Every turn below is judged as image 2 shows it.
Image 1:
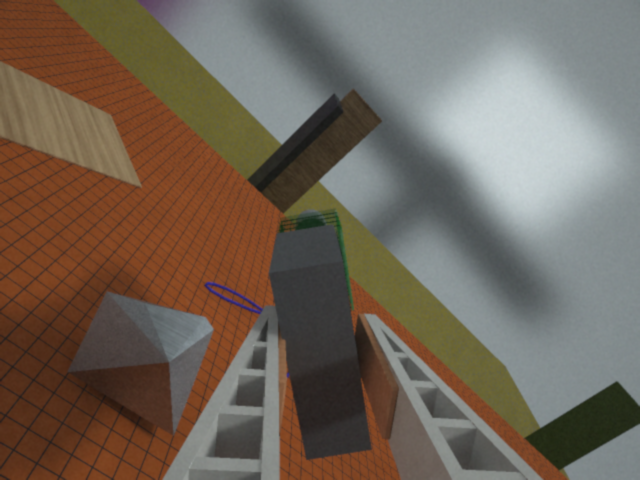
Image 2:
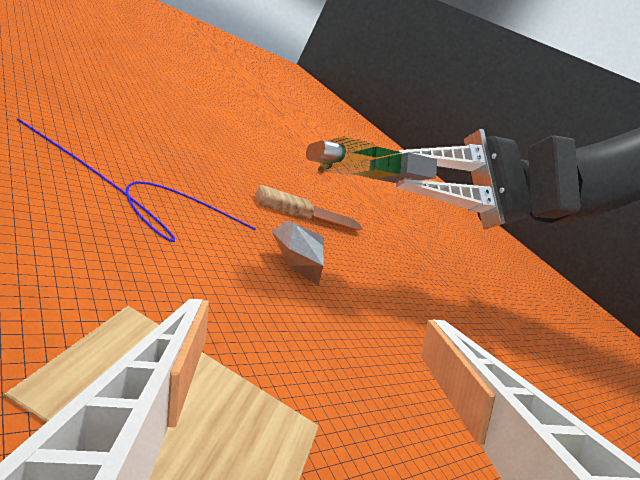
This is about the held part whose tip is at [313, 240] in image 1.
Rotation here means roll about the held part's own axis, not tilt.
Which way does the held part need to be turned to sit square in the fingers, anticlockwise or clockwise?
anticlockwise
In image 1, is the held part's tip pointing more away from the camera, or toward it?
away
